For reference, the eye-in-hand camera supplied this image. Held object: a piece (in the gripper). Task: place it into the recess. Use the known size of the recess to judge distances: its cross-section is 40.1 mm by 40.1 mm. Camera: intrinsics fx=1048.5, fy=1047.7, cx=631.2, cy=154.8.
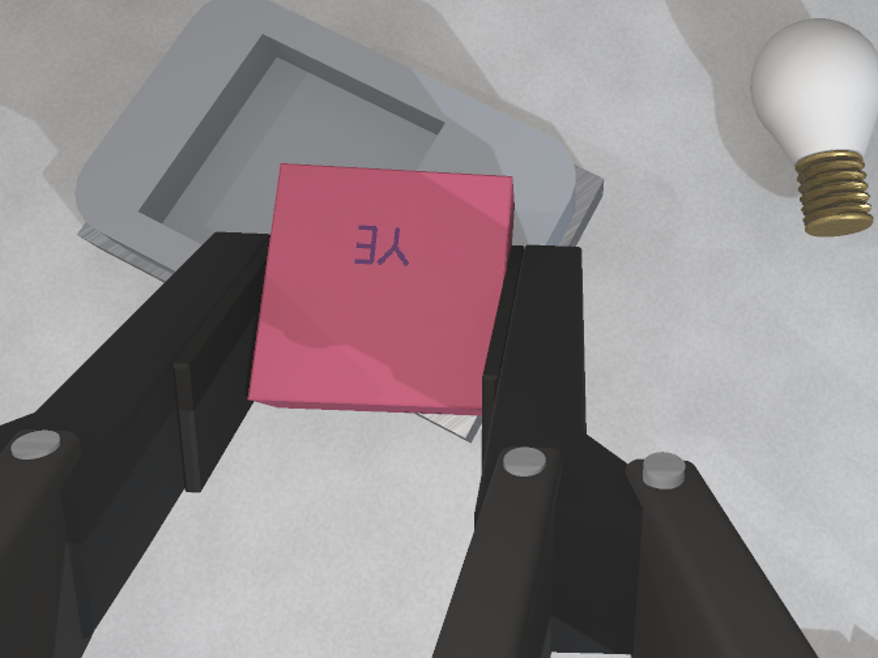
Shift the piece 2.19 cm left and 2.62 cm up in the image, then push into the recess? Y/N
No. Swing the piece's top 2.4 degrees left and 3.1 degrees up in the image, pivoting on its leading end. Twist it 24.5 degrees clockwise, as seen from its top. Then make that move, and push it straight in.
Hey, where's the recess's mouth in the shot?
(295, 166)
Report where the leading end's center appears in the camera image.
(401, 303)
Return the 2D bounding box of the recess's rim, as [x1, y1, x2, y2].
[137, 33, 445, 311]
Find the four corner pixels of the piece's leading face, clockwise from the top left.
(306, 195), (514, 206), (500, 416), (278, 408)
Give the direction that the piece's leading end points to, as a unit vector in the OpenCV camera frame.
[-0.09, 0.29, 0.95]
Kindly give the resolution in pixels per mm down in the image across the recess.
5.2
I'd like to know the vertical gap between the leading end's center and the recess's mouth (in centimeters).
0.41 cm
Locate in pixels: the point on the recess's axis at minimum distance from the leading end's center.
(289, 158)
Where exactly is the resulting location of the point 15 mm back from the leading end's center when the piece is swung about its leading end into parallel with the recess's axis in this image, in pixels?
(386, 283)
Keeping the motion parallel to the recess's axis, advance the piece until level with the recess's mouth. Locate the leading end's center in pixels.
(404, 308)
